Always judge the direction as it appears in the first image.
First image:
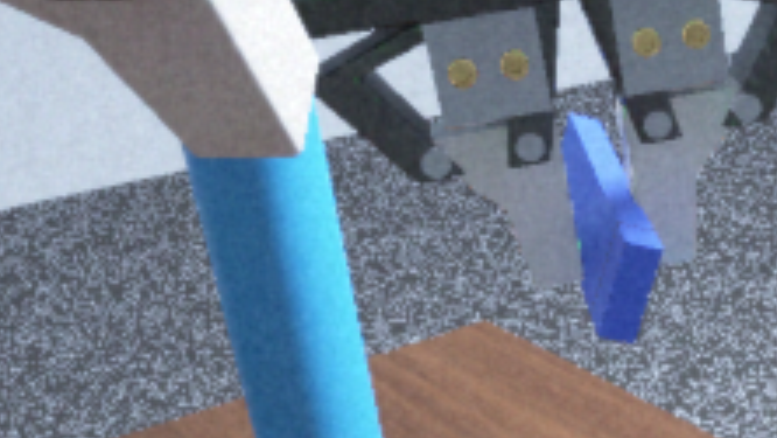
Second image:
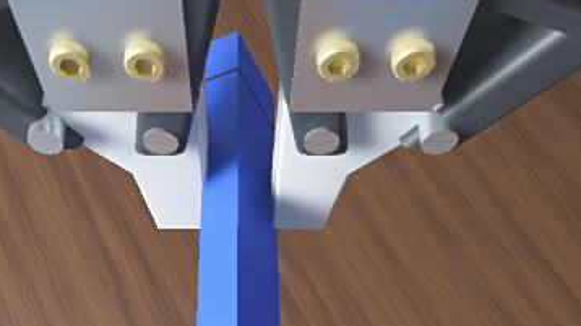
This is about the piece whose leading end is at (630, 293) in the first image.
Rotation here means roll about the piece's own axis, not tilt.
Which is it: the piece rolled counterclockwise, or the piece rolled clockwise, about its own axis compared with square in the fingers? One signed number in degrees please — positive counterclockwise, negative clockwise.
-24.9
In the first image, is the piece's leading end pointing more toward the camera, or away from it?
Toward
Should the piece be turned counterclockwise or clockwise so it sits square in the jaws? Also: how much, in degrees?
24.9 degrees counterclockwise
